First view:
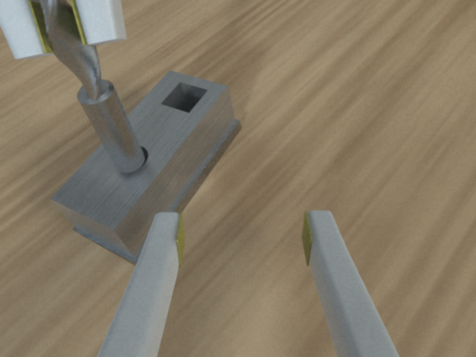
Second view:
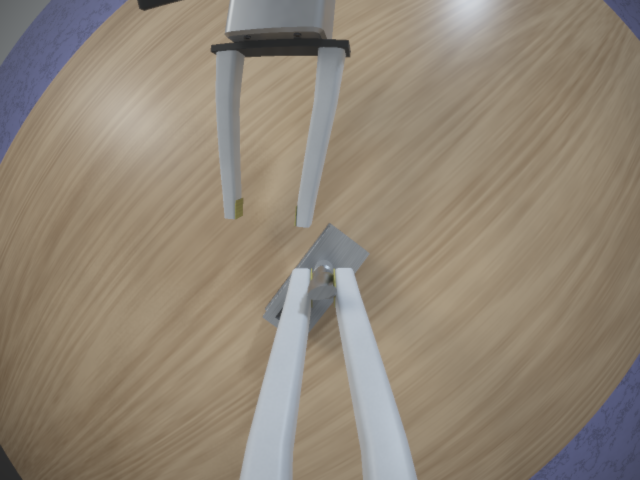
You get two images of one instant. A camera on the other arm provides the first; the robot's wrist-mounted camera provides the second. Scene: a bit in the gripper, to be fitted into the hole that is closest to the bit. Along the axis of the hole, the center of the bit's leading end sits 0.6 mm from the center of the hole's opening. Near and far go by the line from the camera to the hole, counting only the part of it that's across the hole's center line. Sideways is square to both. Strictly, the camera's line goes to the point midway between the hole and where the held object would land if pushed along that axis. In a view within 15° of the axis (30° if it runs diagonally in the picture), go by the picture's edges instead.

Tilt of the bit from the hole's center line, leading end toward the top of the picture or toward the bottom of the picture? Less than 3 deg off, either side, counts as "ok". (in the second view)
ok

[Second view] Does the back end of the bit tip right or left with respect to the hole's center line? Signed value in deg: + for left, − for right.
2

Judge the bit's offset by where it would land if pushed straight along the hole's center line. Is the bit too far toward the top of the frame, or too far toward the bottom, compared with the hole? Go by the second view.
Too far toward the top

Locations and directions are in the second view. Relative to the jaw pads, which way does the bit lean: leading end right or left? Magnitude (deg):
Right, 2 deg

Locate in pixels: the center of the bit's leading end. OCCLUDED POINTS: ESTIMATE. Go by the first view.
(130, 162)

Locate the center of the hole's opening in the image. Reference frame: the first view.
(132, 158)

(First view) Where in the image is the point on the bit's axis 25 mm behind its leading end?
(108, 118)

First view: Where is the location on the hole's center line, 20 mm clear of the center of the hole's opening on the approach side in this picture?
(113, 124)

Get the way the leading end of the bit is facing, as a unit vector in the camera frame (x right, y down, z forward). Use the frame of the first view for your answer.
[0.10, 0.61, 0.79]

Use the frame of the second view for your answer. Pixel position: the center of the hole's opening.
(323, 272)

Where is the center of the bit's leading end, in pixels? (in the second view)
(323, 268)

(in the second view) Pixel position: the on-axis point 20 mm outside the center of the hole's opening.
(324, 276)

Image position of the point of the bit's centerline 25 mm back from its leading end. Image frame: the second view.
(323, 273)

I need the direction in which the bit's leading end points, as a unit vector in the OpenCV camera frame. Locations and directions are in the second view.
[0.02, -0.02, 1.00]

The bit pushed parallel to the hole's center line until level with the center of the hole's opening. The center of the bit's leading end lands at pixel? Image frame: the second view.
(323, 268)

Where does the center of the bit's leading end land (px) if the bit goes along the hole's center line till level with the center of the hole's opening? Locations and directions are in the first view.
(131, 163)

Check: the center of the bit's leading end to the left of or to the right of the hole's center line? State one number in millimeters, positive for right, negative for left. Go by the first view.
-1.4

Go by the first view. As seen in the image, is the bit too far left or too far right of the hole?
Too far left
